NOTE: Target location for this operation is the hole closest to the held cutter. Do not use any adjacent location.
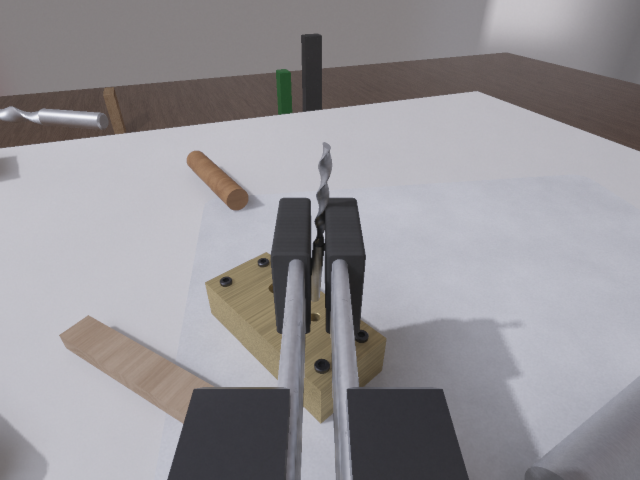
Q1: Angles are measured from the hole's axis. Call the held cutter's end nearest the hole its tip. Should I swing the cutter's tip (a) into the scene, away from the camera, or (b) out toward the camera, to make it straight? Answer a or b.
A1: b

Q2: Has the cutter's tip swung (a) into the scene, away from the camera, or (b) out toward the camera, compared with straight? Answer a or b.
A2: a

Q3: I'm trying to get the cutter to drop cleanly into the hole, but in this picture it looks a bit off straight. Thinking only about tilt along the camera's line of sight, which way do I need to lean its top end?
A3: Away from the camera

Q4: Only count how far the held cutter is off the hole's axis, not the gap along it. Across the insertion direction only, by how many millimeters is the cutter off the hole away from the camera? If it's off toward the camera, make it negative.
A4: +1 mm

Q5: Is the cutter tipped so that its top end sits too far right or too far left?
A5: right
